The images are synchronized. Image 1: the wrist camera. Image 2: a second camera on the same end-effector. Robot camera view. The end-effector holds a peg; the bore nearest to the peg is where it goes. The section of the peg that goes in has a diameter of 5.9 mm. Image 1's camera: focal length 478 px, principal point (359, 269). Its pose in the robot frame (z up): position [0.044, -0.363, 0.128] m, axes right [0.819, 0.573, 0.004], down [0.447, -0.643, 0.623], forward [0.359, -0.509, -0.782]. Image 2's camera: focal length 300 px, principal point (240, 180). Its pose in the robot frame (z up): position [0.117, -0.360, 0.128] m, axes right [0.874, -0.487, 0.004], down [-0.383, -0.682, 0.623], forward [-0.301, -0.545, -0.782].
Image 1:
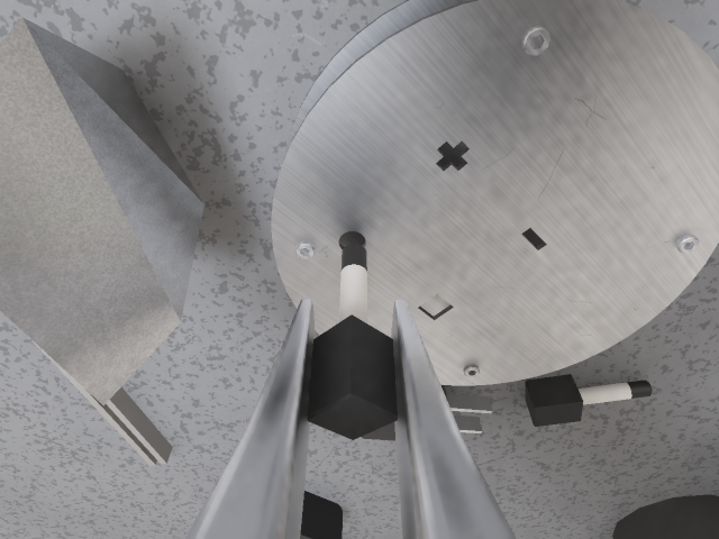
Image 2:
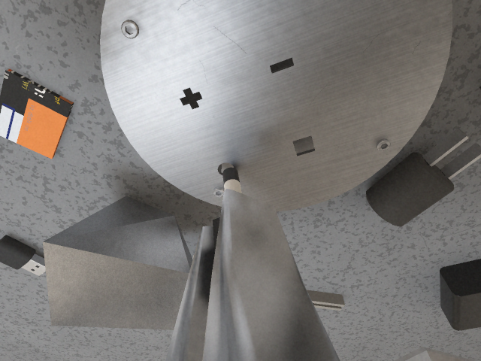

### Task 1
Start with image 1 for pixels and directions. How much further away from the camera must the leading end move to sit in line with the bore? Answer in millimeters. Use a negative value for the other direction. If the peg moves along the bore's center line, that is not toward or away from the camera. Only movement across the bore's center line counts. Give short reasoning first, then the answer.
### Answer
Image 1: leading end at (354, 251), bore at (352, 242)
Image 2: leading end at (230, 172), bore at (226, 169)
Let g be the gap along the axis, d the offset away from image 1's camera, and s the offset to the right in image 1
s ≈ 0.5 mm
In image 1 it looks 2.0 mm out along the axis: 0.58 g + 0.82 d = 2.0
In image 2 it looks 1.6 mm across the axis (right is positive): 0.92 d + 0.38 s = 1.6
Solving: g = 1.3 mm, d = 1.5 mm
=> -1.5

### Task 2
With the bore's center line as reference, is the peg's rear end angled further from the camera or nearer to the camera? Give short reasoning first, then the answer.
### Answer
If it were straight, the peg would be seen about 36° from end-on
It's seen about 44° from end-on
Its rear end leans 44 - 36 = 8° further from the camera, so its leading end points nearer to the camera
=> further

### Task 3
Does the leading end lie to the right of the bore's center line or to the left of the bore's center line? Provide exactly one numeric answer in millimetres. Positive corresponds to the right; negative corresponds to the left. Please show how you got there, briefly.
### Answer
Leading end at (354, 251), bore at (352, 242)
Gap along the axis ≈ 1.4 mm
Pushed straight in, it lands at (354, 247)
Its miss has a component of 2.2 px to the right
Scale that way ≈ 4.22 px/mm
Offset = 2.2 / 4.22 = 0.5 mm
=> 0.5
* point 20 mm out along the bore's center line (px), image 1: (351, 299)
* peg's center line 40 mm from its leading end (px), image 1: (352, 407)
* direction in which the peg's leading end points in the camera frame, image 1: [0.00, -0.72, 0.69]
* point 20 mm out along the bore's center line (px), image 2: (224, 205)
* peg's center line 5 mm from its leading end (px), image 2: (231, 181)
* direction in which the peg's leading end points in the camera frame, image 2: [-0.12, -0.67, 0.73]
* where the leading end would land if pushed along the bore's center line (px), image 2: (230, 170)

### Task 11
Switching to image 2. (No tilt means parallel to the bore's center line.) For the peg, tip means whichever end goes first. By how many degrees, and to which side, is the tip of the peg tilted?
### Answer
7° to the left
